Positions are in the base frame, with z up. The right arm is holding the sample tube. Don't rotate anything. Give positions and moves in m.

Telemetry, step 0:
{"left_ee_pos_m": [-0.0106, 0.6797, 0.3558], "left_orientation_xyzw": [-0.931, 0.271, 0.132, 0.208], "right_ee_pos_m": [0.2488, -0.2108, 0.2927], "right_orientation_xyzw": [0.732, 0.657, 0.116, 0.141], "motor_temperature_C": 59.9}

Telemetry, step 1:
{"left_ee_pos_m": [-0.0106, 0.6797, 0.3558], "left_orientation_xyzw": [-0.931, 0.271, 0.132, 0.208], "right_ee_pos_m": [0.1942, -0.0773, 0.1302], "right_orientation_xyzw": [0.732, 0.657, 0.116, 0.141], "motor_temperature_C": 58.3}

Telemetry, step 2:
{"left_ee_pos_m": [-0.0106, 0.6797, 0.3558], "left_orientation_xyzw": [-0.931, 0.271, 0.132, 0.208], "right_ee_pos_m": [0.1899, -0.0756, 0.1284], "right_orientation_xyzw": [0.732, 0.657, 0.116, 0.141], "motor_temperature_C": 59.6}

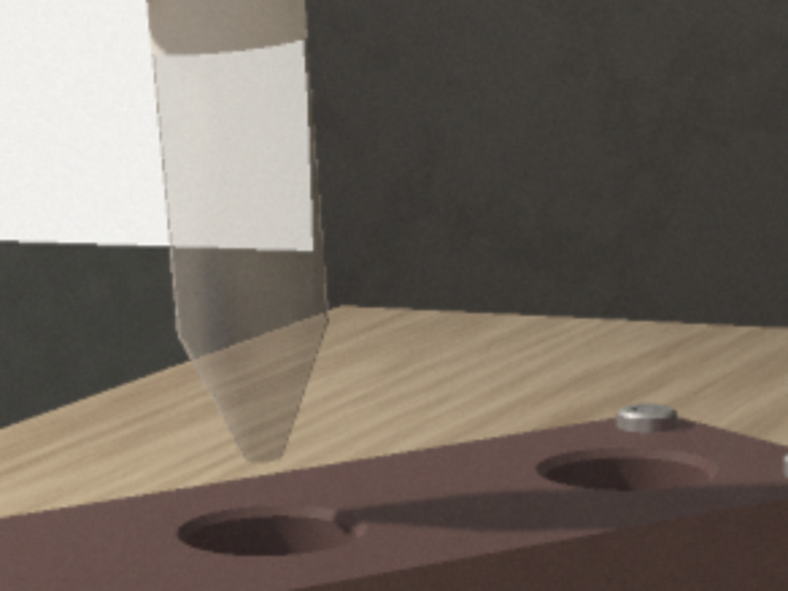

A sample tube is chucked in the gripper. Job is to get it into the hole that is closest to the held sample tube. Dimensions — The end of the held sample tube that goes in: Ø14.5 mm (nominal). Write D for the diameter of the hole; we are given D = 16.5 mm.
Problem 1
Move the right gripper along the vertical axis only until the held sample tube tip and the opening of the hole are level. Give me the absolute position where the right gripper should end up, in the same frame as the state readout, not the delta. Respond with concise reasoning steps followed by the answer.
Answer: Now at [0.1899, -0.0756, 0.1284]
Move by [0.0000, 0.0000, -0.0061]
x: 0.1899 + 0.0000 = 0.1899
y: -0.0756 + 0.0000 = -0.0756
z: 0.1284 - 0.0061 = 0.1223
Final answer: [0.1899, -0.0756, 0.1223]

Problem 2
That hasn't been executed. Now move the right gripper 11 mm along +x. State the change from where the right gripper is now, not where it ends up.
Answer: [0.0110, 0.0000, 0.0000]
